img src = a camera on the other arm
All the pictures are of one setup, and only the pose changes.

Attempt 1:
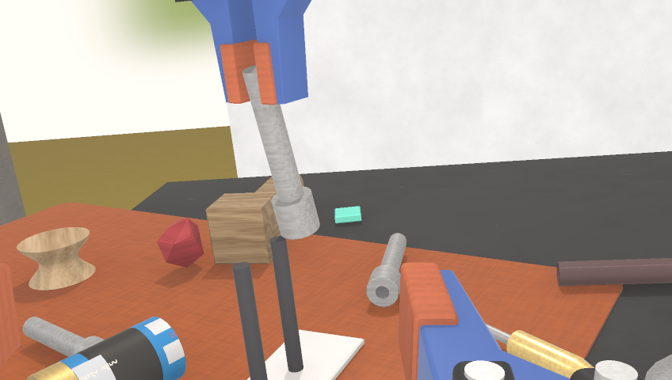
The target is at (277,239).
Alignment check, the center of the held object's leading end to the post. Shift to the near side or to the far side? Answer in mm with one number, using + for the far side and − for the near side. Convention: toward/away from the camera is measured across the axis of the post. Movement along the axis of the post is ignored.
-2.9

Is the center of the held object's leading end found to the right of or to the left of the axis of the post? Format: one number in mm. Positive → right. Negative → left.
8.5
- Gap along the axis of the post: 1.5 mm

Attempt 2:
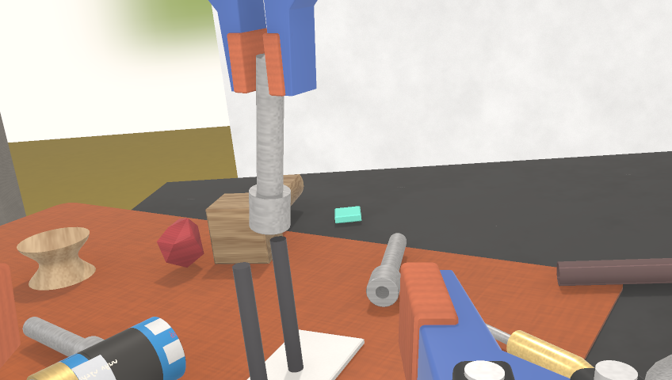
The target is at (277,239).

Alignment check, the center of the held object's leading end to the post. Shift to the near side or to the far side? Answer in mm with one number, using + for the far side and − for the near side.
-2.1

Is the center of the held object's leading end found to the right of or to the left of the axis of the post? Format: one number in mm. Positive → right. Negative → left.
-2.2
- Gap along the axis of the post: 4.7 mm

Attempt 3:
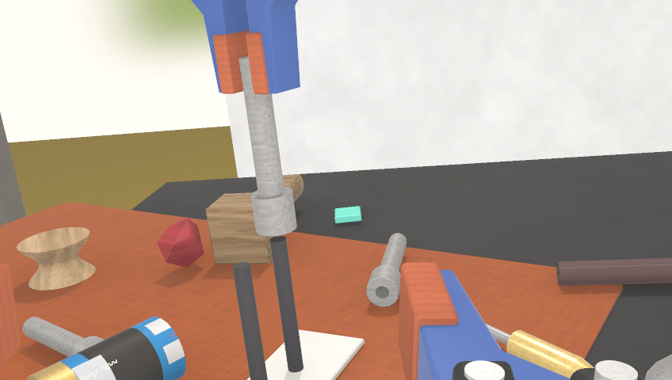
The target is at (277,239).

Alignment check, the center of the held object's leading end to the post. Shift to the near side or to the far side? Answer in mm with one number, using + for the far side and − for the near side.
0.0

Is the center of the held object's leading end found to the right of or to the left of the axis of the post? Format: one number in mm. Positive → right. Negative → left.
0.0
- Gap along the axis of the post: 3.7 mm

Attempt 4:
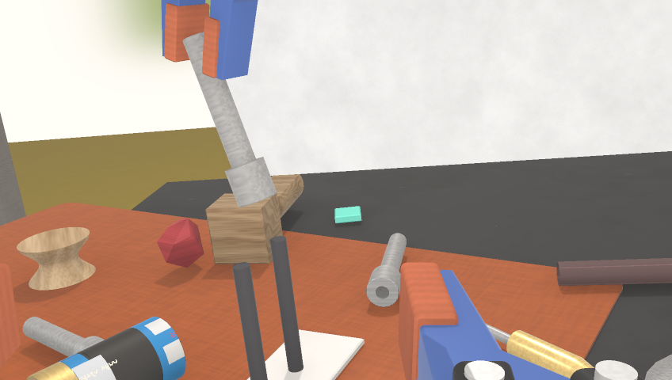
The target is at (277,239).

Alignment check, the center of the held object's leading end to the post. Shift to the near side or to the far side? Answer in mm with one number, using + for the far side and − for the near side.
-5.3

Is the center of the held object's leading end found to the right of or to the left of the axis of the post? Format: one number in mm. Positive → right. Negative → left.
-5.1
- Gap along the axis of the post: 14.0 mm

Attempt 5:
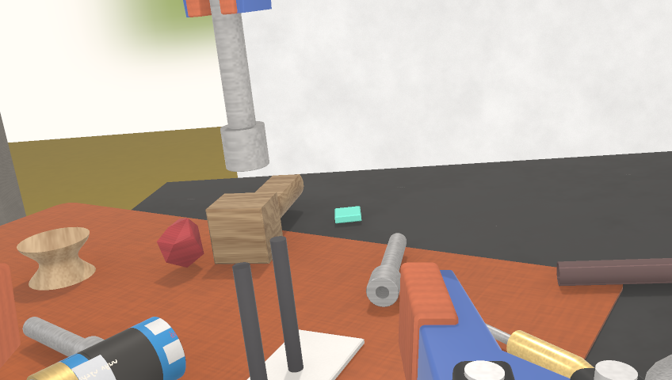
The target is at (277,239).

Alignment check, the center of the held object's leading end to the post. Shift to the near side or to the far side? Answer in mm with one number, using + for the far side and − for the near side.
6.1

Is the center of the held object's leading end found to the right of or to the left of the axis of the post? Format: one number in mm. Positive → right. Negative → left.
-6.7
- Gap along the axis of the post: 29.8 mm

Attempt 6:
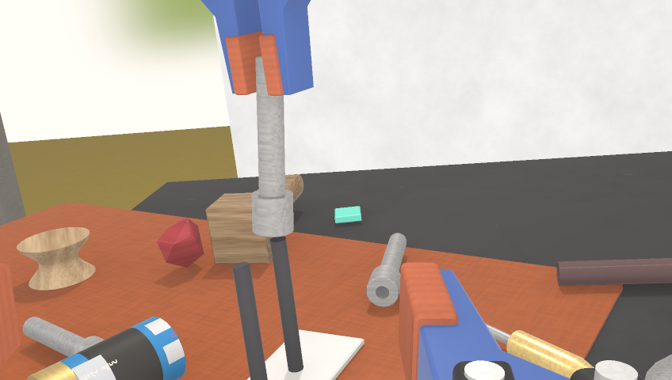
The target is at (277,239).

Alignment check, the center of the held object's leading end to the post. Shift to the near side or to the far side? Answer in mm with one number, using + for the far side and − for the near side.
-0.4

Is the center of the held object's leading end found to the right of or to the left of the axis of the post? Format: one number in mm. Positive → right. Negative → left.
-1.3
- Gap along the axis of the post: 3.2 mm

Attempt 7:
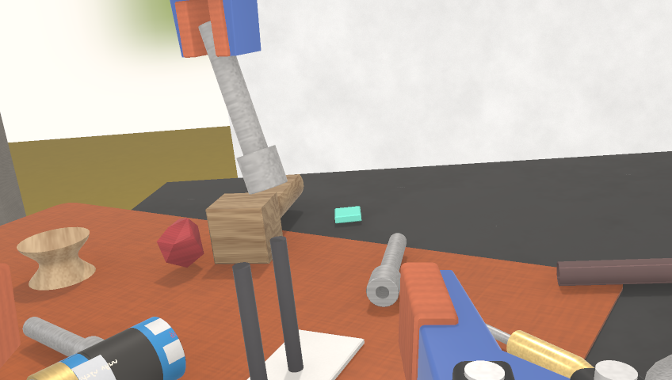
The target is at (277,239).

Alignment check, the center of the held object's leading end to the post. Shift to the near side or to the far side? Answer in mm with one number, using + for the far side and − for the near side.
-5.8

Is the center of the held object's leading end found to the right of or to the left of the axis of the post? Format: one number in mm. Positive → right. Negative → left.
-0.8
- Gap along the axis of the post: 17.8 mm

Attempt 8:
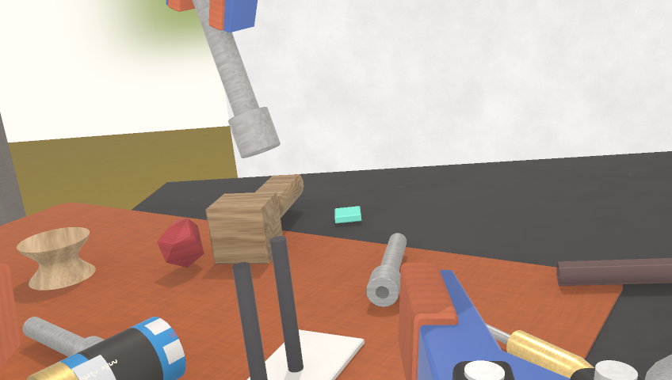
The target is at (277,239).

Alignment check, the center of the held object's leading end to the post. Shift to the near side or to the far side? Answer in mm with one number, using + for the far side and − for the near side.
-4.1

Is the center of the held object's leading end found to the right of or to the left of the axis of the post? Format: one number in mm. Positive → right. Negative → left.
-1.6
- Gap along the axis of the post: 31.9 mm
